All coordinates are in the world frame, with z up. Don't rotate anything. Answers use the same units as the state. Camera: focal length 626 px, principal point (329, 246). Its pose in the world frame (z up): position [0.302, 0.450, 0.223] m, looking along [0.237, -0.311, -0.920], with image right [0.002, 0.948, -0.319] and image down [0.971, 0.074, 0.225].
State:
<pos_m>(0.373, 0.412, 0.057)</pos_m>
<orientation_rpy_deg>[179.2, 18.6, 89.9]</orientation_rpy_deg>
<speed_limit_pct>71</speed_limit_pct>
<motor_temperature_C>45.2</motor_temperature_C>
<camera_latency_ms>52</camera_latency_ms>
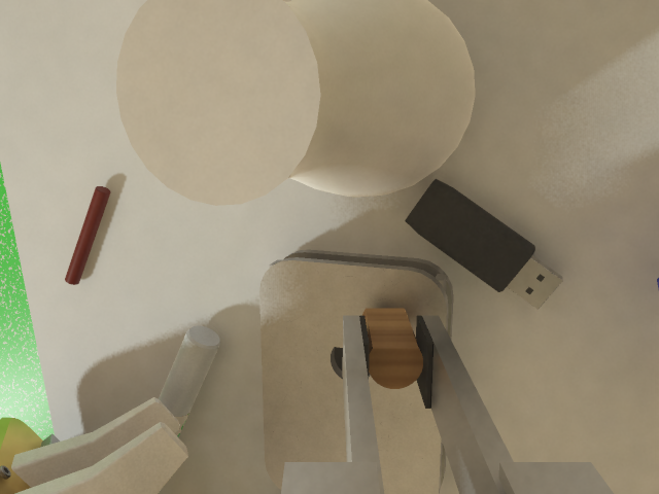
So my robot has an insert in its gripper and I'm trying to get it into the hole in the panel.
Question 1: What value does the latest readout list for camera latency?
52 ms
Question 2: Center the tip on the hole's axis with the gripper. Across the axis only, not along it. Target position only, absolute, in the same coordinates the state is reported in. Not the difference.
(0.389, 0.401, 0.057)
